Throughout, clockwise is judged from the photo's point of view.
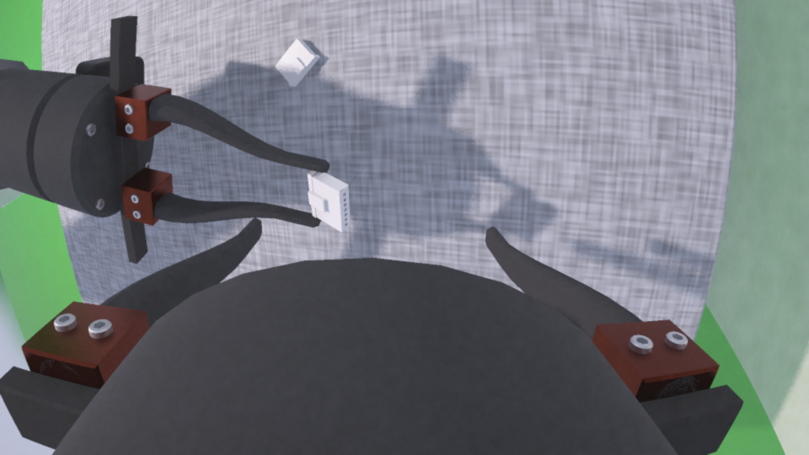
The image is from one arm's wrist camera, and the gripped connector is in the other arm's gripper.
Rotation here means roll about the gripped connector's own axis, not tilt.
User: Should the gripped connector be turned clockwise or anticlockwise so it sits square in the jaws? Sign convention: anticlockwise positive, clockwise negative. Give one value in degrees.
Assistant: -16

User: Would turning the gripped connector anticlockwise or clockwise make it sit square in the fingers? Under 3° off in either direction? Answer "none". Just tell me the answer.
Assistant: clockwise
